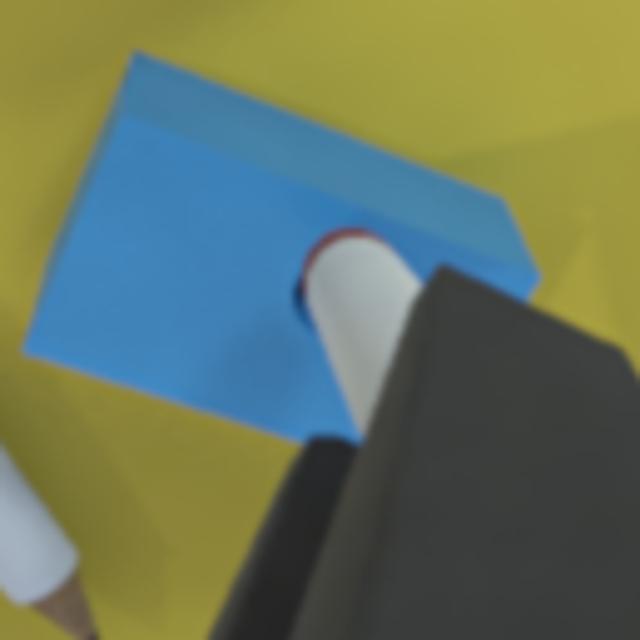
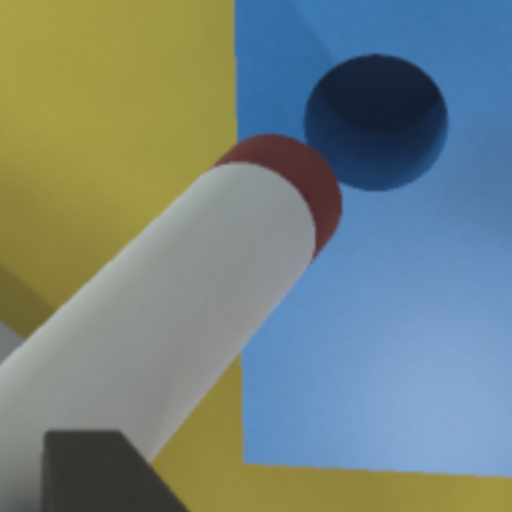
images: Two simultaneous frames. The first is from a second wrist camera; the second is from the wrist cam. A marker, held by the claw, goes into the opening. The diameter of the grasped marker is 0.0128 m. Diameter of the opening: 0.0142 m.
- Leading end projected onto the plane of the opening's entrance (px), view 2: [289, 160]
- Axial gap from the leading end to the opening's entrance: 1.15 cm
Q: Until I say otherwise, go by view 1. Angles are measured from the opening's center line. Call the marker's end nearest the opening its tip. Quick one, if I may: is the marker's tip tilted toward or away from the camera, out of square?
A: Away
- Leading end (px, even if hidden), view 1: [349, 273]
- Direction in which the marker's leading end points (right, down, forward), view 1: [-0.18, -0.16, 0.97]
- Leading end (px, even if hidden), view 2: [280, 193]
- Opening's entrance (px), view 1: [342, 297]
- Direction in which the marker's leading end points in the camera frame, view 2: [0.47, -0.37, 0.80]
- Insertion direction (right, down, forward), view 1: [-0.15, -0.41, 0.90]
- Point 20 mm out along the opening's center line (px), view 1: [354, 367]
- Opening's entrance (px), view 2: [375, 123]
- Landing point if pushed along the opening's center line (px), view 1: [342, 237]
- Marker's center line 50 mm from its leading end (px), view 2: [47, 444]
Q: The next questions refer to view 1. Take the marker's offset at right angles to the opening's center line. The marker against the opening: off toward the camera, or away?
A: toward the camera
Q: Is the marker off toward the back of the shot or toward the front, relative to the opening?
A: Toward the front
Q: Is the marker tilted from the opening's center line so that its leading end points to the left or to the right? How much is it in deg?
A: Left, 4 deg
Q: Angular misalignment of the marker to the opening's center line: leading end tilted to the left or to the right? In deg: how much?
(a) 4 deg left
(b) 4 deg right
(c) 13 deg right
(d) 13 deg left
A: a
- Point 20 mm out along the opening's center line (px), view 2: [368, 181]
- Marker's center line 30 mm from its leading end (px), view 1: [379, 325]
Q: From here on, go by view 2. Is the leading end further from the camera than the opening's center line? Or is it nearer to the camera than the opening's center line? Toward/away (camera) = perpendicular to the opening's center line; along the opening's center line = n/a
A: Further
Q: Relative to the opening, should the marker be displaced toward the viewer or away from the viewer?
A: Toward the viewer
